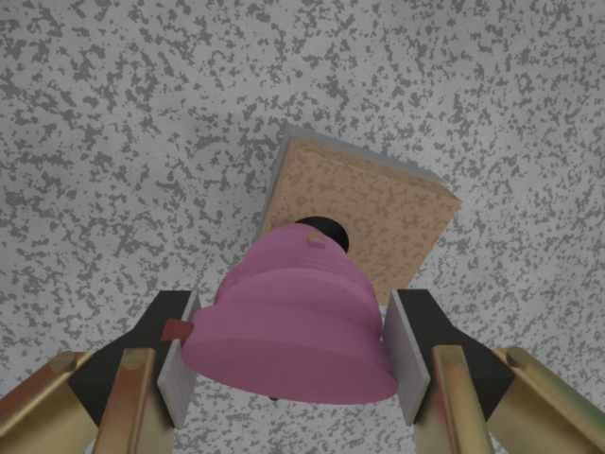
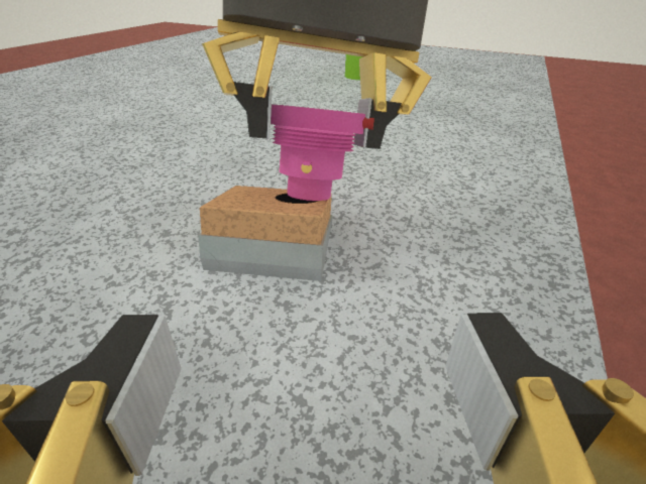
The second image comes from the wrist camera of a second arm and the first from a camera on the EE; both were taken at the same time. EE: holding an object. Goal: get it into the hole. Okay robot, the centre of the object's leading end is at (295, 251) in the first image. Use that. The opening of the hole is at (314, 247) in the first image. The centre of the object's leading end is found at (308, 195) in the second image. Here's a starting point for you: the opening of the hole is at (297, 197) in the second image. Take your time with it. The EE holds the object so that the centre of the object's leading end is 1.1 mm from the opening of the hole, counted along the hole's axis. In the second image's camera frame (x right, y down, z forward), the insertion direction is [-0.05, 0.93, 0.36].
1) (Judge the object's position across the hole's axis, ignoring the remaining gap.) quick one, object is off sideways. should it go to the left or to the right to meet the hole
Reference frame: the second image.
to the left

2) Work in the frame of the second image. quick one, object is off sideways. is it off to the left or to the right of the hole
to the right

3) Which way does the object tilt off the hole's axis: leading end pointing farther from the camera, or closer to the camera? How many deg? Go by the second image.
3° closer

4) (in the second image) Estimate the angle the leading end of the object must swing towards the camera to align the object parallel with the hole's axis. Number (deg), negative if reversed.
-3

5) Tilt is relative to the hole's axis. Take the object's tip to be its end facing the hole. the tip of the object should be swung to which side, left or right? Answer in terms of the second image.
right

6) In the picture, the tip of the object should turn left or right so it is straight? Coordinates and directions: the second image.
right

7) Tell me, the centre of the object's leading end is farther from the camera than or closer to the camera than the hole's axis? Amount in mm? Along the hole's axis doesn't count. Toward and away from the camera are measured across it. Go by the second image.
2.3 mm farther

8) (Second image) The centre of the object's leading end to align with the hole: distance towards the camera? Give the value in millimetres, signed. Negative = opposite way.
2.3
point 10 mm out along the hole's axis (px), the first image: (317, 262)
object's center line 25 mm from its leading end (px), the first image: (295, 297)
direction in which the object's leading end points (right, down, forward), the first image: [-0.02, -0.54, 0.84]
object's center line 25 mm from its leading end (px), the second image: (312, 155)
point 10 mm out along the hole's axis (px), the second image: (297, 182)
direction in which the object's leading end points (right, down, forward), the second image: [-0.10, 0.94, 0.31]
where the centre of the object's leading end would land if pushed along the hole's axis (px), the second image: (308, 197)
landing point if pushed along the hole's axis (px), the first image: (295, 250)
